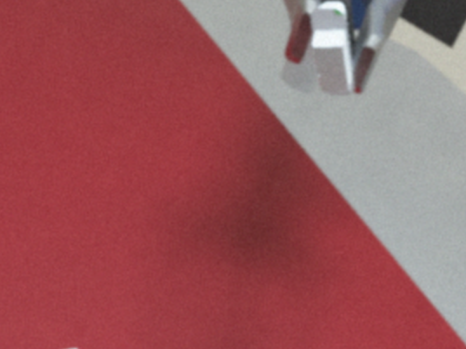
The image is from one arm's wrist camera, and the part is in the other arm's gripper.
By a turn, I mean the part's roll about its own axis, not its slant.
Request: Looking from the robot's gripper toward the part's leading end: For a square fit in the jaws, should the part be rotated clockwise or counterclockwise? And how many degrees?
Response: Counterclockwise, 29°
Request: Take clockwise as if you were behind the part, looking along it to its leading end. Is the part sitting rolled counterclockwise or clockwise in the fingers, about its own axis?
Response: Clockwise
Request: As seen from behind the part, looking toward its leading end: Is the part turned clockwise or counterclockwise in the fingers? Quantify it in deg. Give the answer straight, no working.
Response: Clockwise, 29°
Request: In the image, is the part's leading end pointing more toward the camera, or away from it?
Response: Toward
